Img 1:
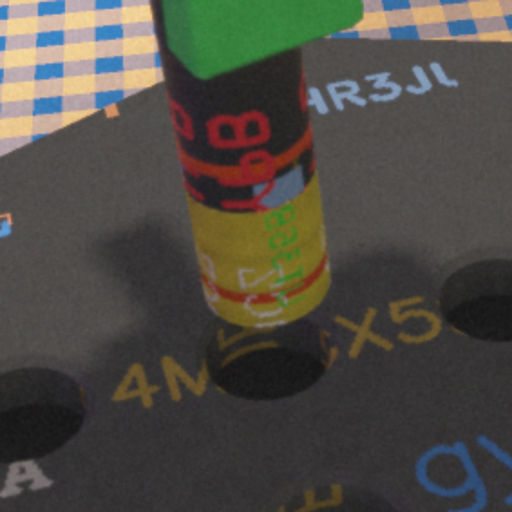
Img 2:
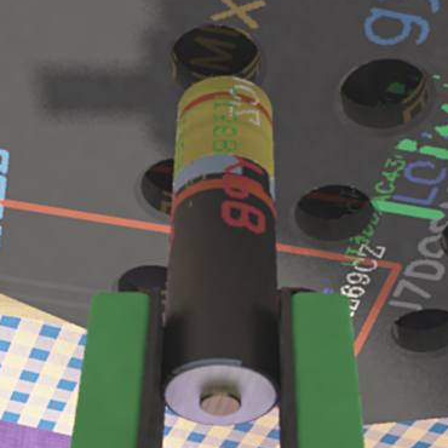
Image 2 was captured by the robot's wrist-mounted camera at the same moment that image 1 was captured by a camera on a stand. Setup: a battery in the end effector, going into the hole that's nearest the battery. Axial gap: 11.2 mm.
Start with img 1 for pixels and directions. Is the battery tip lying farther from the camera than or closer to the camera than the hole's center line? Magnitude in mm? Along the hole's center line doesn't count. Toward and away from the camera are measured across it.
1.6 mm closer
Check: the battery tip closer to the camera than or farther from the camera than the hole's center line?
closer
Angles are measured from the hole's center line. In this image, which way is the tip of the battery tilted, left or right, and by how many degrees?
Right, 2.5 degrees
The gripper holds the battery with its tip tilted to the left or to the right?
The tip is tilted to the right.
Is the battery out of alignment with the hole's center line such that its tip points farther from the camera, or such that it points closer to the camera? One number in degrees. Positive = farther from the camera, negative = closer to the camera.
1.2
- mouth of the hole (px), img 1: [267, 348]
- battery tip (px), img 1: [267, 284]
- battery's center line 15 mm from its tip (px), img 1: [251, 182]
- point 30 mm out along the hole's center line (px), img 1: [246, 143]
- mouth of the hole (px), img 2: [214, 66]
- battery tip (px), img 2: [225, 110]
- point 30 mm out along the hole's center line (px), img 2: [210, 196]
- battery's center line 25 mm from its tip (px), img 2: [223, 234]
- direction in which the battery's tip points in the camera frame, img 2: [0.00, -0.70, 0.71]
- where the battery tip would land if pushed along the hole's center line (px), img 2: [225, 66]
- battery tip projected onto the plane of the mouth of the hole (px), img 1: [274, 357]
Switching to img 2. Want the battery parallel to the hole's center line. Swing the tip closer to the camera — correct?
no
